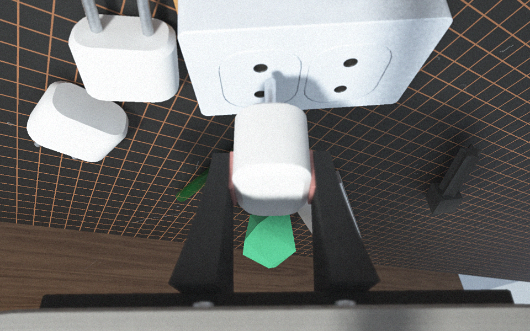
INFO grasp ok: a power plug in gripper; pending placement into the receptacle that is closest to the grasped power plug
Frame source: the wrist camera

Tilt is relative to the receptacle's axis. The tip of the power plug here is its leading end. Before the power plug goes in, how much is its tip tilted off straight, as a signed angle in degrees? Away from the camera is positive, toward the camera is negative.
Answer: +8°
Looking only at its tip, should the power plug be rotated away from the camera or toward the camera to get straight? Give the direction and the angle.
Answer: Toward the camera, 8°
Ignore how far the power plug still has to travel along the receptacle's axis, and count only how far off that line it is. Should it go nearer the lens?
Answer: No
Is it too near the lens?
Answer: Yes
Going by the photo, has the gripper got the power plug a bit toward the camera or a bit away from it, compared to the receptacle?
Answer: A bit toward the camera, 2.7 mm.
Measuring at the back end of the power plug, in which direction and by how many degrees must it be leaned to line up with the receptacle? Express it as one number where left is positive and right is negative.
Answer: -4°
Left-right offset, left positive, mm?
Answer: -3.4 mm
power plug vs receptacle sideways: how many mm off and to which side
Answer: 3.4 mm, right
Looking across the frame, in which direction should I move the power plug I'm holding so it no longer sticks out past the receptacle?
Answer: To the left.
